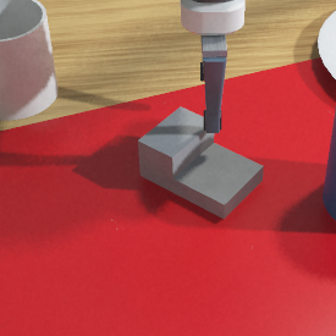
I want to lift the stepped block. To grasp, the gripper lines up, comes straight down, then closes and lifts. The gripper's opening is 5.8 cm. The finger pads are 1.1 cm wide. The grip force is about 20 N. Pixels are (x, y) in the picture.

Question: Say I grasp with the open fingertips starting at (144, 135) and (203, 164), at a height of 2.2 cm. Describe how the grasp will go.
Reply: It's held firmly, and lifts cleanly.
